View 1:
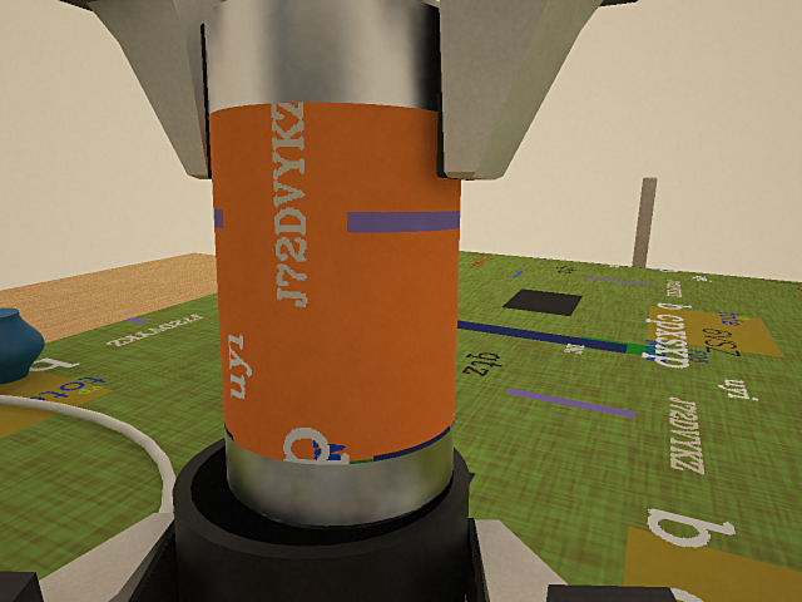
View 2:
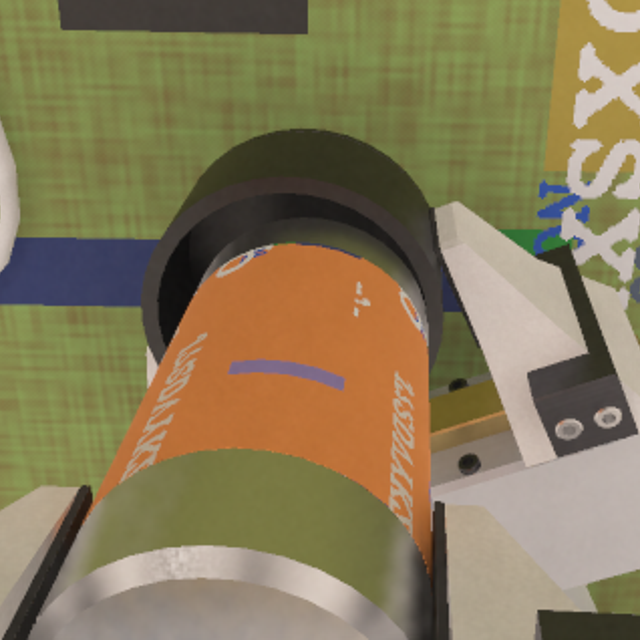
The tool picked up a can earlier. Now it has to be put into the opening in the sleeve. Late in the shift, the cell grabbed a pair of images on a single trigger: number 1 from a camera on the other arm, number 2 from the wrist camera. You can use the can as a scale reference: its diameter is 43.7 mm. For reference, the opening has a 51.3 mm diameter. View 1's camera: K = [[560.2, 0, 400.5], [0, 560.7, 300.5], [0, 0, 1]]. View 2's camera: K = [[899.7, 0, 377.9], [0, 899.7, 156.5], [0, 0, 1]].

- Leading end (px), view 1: [342, 471]
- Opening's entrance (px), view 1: [326, 468]
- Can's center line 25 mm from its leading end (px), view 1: [341, 350]
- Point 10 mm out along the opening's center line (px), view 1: [325, 421]
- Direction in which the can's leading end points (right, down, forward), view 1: [-0.01, 0.98, 0.18]
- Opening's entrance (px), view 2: [291, 318]
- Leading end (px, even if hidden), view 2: [311, 319]
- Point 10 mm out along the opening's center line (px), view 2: [284, 346]
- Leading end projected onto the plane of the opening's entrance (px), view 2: [311, 319]
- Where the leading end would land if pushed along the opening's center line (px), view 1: [342, 472]
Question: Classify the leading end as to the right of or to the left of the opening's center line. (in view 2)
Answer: Right
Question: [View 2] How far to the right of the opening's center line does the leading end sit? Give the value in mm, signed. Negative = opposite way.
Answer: +3.7
